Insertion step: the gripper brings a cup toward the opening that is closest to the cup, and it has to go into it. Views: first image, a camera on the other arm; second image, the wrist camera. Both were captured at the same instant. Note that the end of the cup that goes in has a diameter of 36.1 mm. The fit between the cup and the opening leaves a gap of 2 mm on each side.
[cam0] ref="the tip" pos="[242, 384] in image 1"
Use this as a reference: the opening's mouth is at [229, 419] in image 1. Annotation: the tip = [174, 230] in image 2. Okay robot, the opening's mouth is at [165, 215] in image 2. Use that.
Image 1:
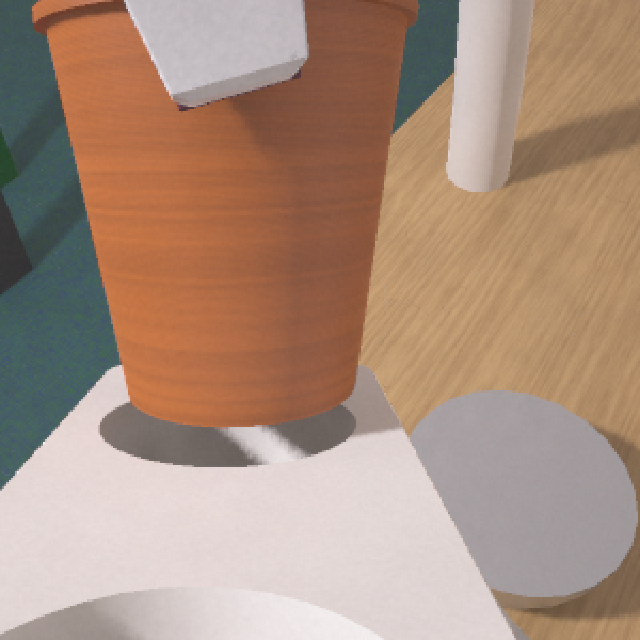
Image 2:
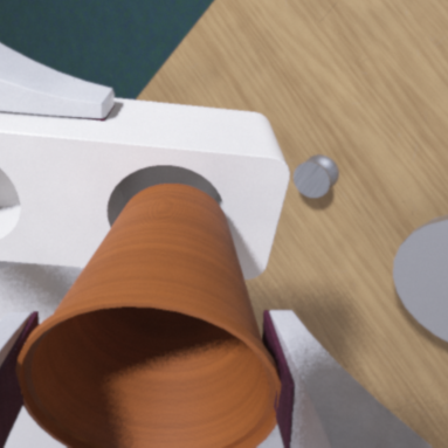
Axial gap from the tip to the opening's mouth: 5 mm
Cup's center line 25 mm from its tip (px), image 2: [165, 286]
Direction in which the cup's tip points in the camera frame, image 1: [0.03, 0.98, 0.19]
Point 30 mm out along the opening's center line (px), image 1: [227, 228]
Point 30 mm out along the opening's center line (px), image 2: [159, 282]
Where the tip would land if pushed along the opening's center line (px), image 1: [242, 413]
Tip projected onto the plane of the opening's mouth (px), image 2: [174, 221]
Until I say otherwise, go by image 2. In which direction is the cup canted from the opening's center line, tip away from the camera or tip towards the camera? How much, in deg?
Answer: 2° away
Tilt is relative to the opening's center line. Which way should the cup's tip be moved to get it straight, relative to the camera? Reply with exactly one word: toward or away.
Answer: toward
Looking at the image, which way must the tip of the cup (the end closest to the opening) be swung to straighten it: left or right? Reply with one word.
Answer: left
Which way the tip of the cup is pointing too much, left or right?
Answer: It points too much to the right.
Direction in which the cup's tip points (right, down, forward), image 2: [0.06, -0.44, 0.89]
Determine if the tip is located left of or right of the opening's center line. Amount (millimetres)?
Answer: 3 mm right
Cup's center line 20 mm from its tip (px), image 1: [237, 261]
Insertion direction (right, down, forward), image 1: [0.00, 0.99, 0.13]
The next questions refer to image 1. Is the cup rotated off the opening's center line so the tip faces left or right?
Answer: Right
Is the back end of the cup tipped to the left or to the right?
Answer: left
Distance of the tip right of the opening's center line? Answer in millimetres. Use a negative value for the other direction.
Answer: +2
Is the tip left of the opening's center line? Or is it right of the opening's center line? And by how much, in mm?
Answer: 2 mm right
